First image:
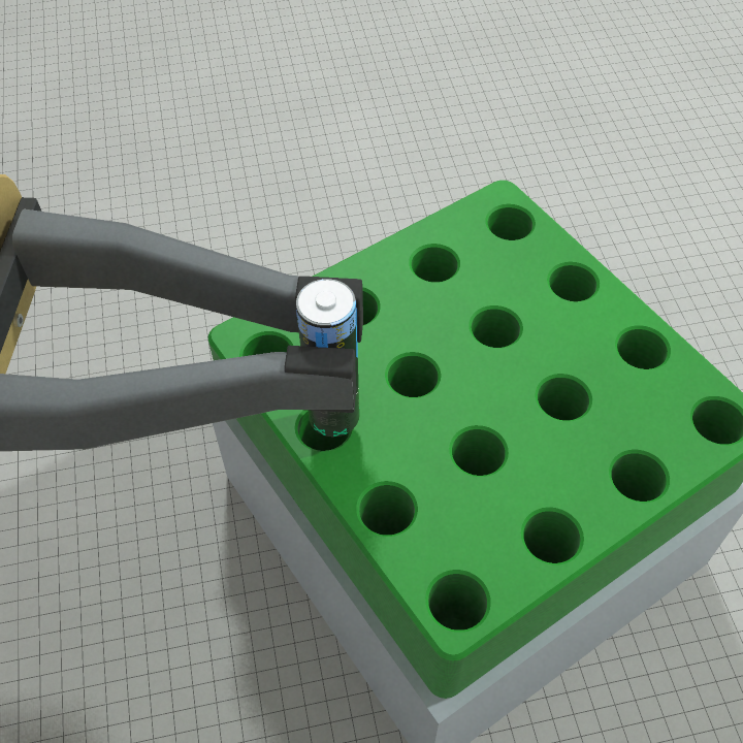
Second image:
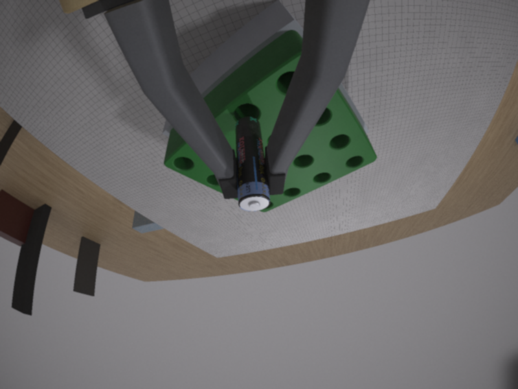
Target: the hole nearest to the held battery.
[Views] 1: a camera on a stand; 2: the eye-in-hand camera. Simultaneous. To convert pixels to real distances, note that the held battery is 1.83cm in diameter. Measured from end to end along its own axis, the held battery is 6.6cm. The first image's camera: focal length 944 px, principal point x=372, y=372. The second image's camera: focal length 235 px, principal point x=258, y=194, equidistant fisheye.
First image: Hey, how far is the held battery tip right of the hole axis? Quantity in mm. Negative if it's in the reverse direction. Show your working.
Tip at x=334, y=415, hole at x=323, y=426
Gap along the axis ≈ 8.3 mm
Pushed straight in, it lands at x=335, y=427
Its miss has a component of 11.1 px right
Scale that way ≈ 2.74 px/mm
Offset = 11.1 / 2.74 = 4.1 mm
Final answer: 4.1

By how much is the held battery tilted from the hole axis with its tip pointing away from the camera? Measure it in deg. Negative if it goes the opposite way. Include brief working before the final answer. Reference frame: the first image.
If it were straight, the held battery would be seen about 32° from end-on
It's seen about 32° from end-on
Its back end leans 32 - 32 = 0°
Final answer: 0

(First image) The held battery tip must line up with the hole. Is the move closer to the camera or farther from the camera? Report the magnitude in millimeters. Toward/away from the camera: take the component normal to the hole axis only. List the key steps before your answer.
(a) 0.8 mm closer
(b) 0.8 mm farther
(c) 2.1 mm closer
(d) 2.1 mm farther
The first image: tip at x=334, y=415, hole at x=323, y=426
The second image: tip at x=247, y=125, hole at x=246, y=114
Let g be the gap along the axis, d the offset away from the first image's camera, and s the offset to the right in the first image
s ≈ 4.1 mm
In the first image it looks 3.6 mm out along the axis: 0.52 g + 0.85 d - 0.01 s = 3.6
In the second image it looks 8.5 mm out along the axis: 0.64 g - 0.13 d + 0.76 s = 8.5
Solving: g = 8.3 mm, d = -0.8 mm
Final answer: b

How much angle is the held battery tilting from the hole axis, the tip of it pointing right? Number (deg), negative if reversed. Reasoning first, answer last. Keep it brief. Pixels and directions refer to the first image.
Tip at x=334, y=415
50 mm back along its center line: x=328, y=331
If it were straight, that would be at x=328, y=331
The difference has a component of 0.0 px left
At about 3.18 px/mm, that's 0.0 / 3.18 = 0.0 mm
Its back end leans asin(0.0 / 50) = 0° that way
Final answer: 0
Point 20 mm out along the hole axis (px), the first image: x=321, y=396
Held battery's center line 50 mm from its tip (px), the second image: x=252, y=182
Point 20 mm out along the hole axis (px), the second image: x=248, y=132
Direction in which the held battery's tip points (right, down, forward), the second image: [-0.09, -0.86, 0.51]
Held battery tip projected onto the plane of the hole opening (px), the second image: x=247, y=118
